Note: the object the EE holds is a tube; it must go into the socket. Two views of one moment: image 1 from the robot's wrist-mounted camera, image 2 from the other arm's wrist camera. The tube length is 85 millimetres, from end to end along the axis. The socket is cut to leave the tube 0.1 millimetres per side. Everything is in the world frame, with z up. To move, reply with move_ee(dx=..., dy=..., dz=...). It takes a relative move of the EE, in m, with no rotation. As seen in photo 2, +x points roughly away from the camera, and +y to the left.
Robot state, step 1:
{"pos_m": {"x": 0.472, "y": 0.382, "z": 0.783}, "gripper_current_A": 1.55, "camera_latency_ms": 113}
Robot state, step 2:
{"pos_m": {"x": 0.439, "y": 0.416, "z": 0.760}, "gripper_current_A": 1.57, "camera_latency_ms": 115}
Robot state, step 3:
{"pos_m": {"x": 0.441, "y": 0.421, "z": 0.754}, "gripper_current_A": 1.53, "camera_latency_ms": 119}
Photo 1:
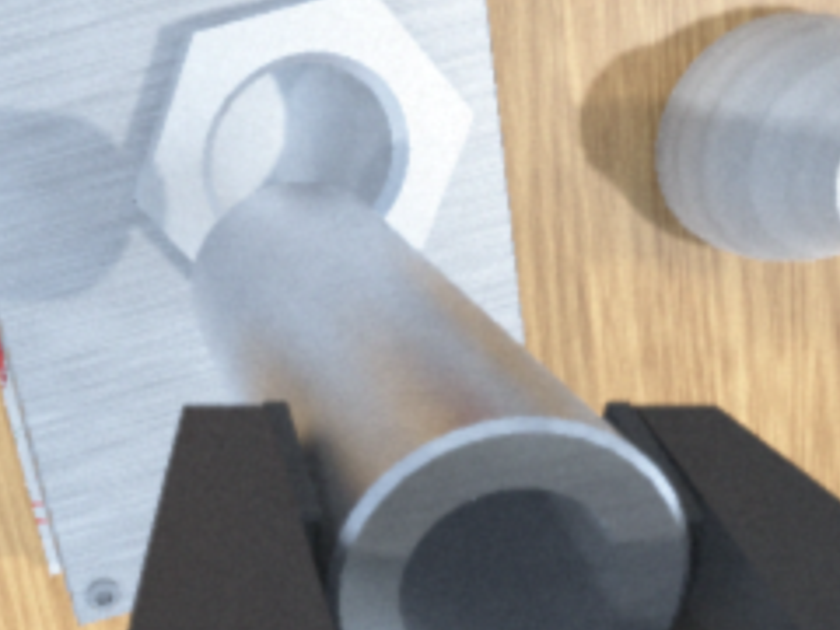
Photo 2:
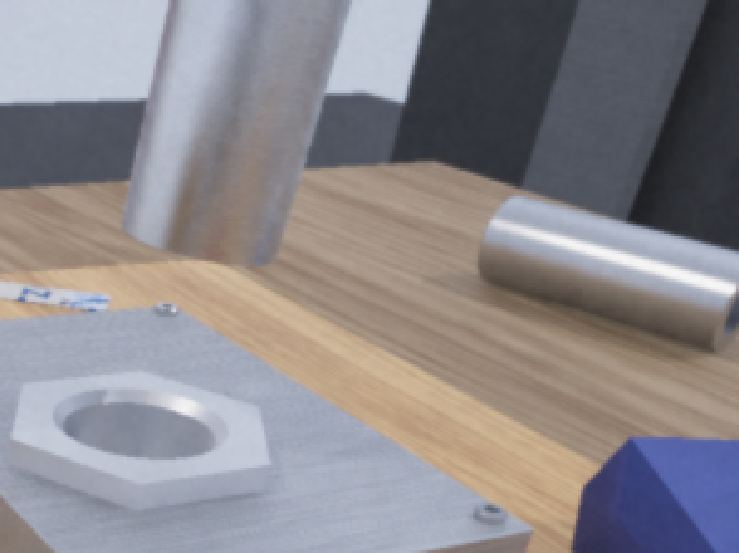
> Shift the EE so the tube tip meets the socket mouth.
move_ee(dx=-0.013, dy=0.006, dz=-0.029)

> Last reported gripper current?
1.53 A

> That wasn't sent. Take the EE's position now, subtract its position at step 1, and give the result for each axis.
{"x": -0.031, "y": 0.039, "z": -0.029}

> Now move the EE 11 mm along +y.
move_ee(dx=0.000, dy=0.011, dz=0.000)
